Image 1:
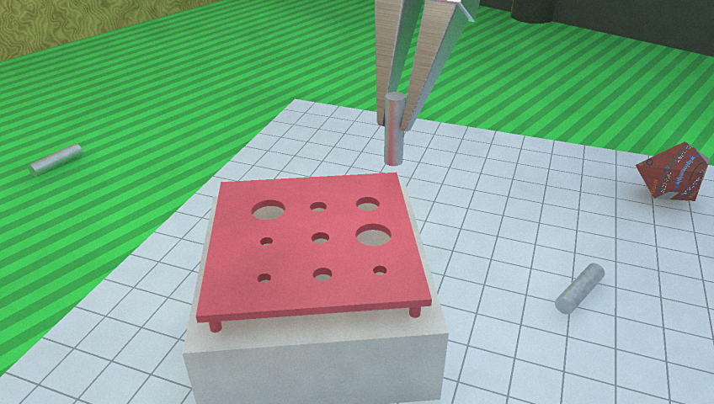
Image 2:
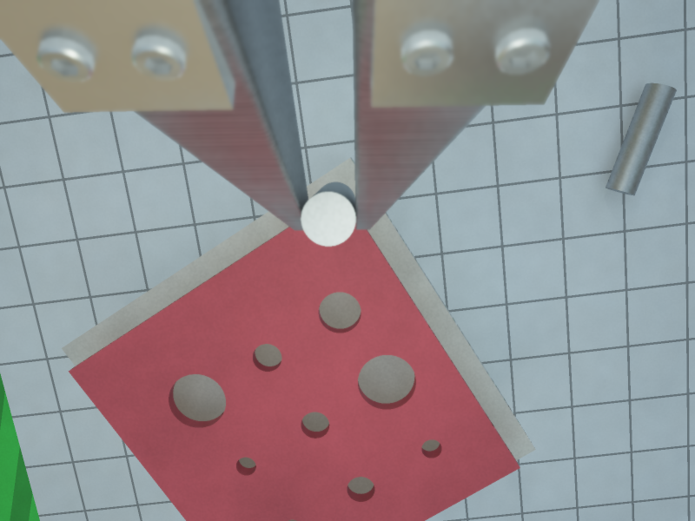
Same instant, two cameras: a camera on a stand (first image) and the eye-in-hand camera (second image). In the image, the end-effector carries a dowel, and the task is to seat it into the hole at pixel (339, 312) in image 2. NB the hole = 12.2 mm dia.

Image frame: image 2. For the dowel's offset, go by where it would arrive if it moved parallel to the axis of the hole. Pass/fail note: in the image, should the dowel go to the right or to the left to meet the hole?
To the right
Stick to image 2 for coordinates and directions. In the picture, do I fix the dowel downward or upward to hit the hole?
Fix it downward in the picture.
